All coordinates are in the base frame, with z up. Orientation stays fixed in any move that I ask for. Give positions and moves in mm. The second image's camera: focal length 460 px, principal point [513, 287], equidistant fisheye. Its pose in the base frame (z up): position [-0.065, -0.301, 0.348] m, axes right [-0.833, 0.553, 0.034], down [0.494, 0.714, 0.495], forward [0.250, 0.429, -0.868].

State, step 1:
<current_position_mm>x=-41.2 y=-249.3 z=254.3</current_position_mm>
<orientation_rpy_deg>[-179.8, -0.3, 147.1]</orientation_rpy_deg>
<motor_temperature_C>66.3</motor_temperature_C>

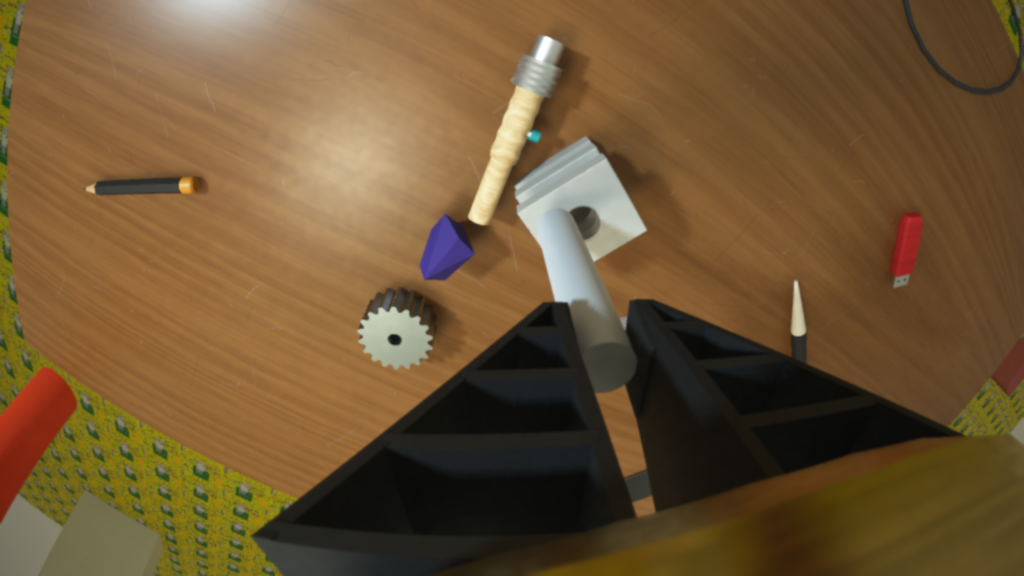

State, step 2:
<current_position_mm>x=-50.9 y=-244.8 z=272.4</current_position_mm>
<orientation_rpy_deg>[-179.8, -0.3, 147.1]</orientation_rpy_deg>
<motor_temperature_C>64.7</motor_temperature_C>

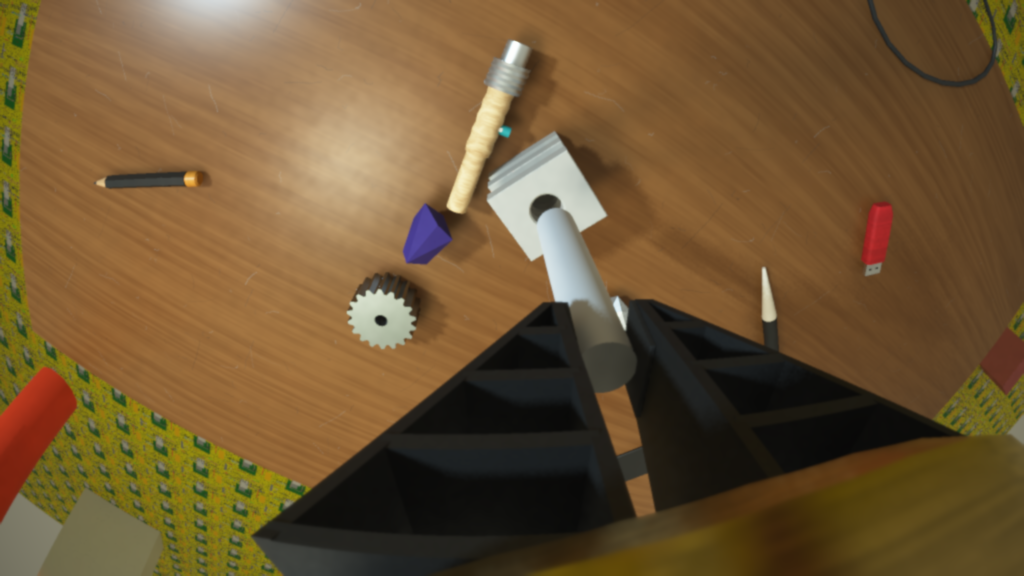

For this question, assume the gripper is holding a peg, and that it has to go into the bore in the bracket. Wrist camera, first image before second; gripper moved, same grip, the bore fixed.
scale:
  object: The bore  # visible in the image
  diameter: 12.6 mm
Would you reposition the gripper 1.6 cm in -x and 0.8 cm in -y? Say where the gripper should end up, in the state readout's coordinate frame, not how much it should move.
x=-66.9 y=-252.8 z=272.4
